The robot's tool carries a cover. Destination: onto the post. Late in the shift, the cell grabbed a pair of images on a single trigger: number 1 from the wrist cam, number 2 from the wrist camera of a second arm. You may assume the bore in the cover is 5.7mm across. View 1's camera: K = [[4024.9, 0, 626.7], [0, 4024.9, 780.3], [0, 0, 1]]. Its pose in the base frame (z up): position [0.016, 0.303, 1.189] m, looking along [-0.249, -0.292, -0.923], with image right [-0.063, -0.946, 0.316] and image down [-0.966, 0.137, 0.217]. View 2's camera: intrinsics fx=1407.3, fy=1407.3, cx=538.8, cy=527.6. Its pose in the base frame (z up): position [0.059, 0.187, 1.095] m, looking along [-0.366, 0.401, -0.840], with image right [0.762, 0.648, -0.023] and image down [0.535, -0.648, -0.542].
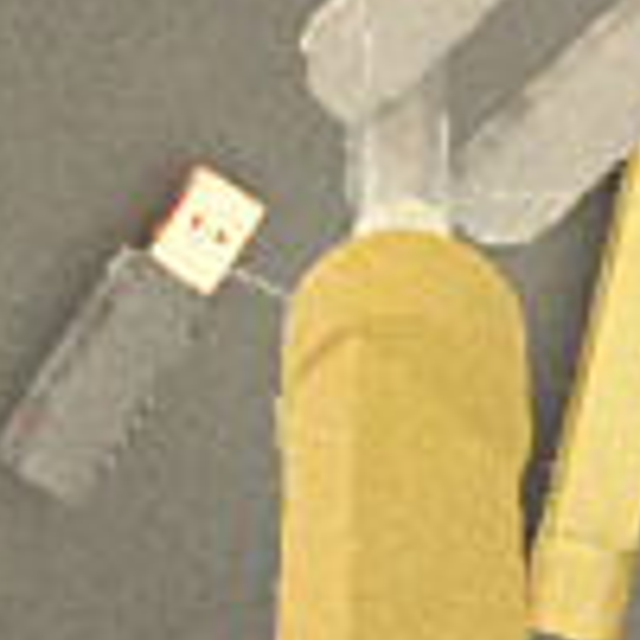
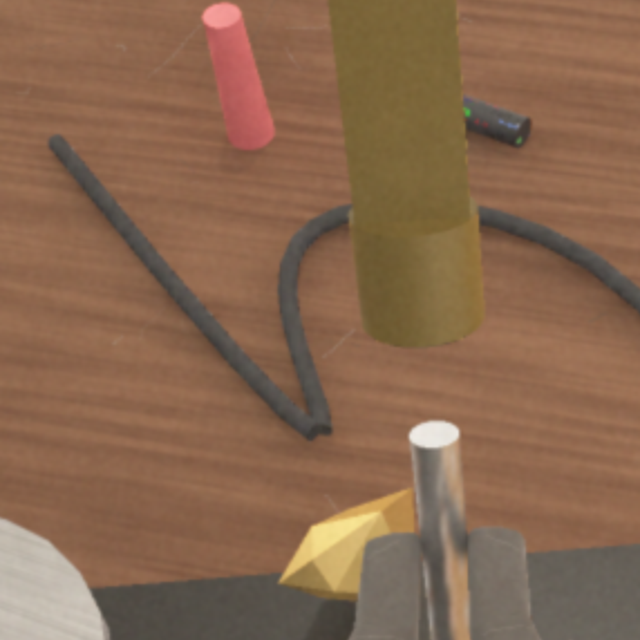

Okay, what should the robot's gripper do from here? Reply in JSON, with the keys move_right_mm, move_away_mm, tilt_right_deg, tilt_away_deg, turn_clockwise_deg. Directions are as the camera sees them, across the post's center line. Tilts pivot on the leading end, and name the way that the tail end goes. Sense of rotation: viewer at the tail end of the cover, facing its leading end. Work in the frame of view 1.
{"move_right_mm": 0.0, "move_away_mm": 0.0, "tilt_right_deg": 0, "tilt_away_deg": 0, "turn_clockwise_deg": 0}
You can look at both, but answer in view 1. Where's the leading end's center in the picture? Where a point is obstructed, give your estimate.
(404, 338)
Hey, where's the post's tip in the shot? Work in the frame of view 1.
(402, 243)
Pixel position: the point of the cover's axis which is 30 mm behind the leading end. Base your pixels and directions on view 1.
(405, 595)
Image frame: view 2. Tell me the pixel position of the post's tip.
(434, 434)
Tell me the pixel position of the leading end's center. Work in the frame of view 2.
(423, 320)
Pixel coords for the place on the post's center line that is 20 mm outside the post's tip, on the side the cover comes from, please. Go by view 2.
(418, 260)
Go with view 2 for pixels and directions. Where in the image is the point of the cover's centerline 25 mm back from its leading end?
(400, 72)
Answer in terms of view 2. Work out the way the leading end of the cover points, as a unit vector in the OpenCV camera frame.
[0.04, 0.82, 0.58]
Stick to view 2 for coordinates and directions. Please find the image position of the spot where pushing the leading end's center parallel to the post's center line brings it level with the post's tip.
(434, 434)
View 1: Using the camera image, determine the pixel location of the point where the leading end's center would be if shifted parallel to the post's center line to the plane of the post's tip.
(403, 243)
